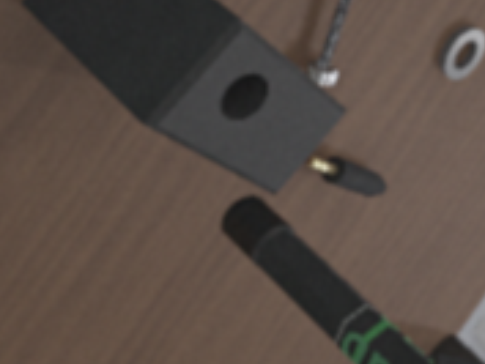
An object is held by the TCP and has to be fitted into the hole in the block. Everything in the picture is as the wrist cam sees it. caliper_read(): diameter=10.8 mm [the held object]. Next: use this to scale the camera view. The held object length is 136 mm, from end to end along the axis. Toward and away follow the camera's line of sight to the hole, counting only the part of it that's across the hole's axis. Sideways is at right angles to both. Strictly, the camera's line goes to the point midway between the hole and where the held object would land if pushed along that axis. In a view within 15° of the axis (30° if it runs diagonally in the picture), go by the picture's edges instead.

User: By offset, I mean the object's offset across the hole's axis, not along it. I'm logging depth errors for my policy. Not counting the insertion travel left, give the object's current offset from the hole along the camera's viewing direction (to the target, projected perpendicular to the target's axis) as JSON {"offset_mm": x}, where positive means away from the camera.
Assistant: {"offset_mm": 21.8}

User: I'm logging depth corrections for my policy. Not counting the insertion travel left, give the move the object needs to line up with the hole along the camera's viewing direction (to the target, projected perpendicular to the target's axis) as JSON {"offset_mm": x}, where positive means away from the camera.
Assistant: {"offset_mm": -21.8}

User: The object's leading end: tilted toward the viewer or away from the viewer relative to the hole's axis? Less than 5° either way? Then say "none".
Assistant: none

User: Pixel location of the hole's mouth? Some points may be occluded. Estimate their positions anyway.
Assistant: [245, 97]

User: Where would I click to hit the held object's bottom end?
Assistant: [240, 213]

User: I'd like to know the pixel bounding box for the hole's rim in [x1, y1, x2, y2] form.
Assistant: [220, 73, 268, 120]

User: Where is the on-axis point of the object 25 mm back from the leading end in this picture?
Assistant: [310, 281]

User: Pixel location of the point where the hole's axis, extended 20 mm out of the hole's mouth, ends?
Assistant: [305, 148]

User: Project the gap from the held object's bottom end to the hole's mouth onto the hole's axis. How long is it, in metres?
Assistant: 0.0034 m

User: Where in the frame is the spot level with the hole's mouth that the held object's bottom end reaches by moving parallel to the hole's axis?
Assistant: [231, 204]

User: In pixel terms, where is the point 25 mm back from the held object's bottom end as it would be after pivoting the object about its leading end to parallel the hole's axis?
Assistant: [310, 281]

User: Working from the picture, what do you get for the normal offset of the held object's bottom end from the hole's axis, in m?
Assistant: 0.0283
